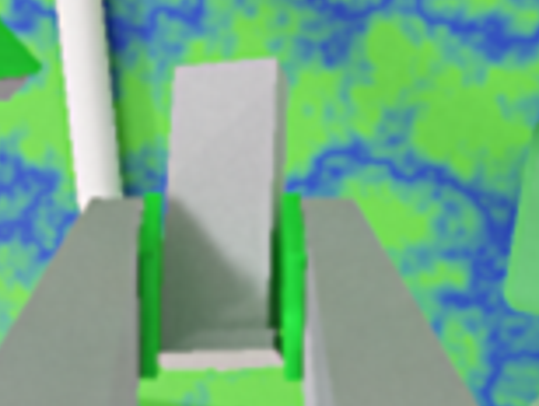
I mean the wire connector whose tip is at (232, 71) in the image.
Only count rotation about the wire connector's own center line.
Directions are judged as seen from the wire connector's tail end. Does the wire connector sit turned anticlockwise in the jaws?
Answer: Yes
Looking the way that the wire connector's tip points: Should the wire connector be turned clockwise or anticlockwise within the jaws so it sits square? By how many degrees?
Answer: 17° clockwise
